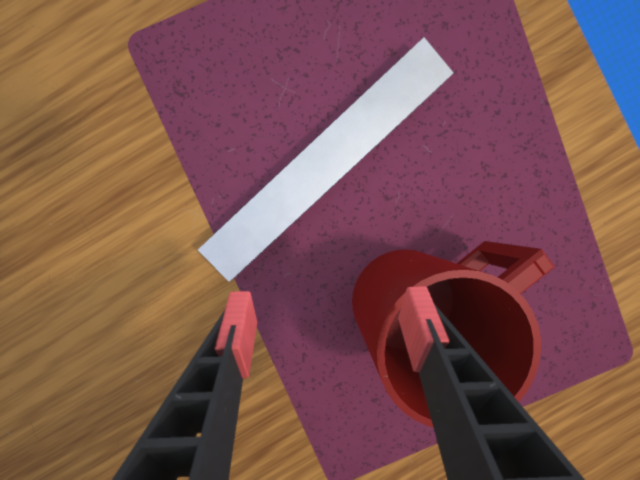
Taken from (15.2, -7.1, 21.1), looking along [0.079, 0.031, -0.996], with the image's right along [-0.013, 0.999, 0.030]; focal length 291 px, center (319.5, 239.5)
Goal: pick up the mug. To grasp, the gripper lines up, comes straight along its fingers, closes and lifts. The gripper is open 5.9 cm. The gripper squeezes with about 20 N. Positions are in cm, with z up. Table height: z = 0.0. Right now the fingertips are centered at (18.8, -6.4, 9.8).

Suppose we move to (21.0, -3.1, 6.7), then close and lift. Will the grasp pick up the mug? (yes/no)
yes

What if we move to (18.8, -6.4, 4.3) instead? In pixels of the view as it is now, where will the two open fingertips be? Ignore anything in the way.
(272, 278) and (372, 275)

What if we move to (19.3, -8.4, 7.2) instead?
(224, 301) and (345, 298)
